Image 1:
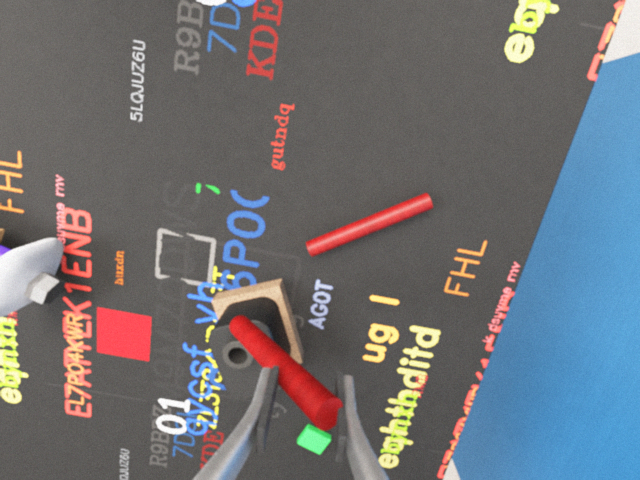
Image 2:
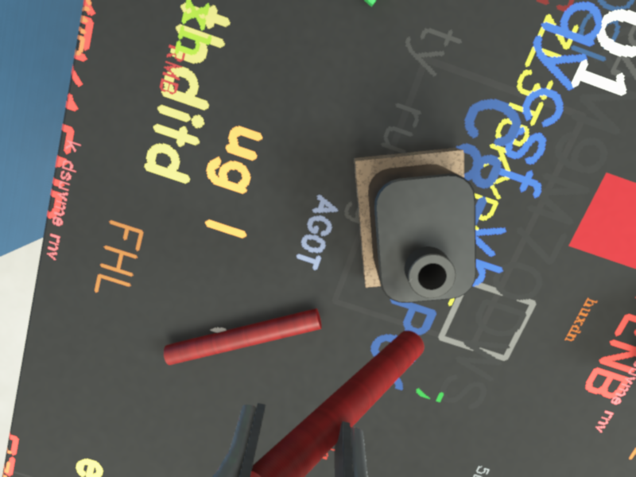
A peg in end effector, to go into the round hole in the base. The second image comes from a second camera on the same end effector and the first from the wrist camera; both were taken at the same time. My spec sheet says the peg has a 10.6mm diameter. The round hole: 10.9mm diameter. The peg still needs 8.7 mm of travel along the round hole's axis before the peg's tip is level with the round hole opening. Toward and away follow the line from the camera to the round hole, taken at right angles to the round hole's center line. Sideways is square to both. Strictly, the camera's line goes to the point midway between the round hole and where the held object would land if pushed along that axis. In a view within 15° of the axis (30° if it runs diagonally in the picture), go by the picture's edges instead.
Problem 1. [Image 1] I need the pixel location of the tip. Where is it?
(239, 325)

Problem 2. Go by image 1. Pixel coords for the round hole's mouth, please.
(237, 355)

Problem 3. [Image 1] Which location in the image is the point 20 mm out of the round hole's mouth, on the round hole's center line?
(227, 379)

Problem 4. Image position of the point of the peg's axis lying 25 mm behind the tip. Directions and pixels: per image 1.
(258, 343)

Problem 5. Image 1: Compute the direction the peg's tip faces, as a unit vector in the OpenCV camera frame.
[-0.54, -0.13, 0.83]

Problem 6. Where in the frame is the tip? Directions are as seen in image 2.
(410, 343)

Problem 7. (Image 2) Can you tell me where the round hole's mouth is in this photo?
(432, 276)

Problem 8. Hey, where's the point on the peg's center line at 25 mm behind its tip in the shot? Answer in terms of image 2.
(377, 375)

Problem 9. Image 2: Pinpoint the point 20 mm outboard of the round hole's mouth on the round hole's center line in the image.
(444, 297)

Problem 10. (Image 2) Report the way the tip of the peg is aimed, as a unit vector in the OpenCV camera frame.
[0.59, -0.25, 0.77]

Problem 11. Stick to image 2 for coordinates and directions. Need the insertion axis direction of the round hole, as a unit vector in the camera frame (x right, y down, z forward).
[0.03, -0.27, 0.96]

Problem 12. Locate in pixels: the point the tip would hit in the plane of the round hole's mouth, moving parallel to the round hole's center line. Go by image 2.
(407, 332)

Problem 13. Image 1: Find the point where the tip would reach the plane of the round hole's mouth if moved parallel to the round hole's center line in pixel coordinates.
(243, 316)

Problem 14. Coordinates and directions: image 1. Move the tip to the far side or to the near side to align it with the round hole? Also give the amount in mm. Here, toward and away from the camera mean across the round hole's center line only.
24.0 mm to the far side

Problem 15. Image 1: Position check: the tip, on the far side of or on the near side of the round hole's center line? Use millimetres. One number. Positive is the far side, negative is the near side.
-24.0

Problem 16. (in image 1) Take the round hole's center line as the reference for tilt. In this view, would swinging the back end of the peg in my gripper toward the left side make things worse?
No

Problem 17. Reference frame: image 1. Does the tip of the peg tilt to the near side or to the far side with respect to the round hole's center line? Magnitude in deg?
22 deg to the far side

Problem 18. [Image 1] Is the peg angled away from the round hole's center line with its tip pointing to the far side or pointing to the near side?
far side
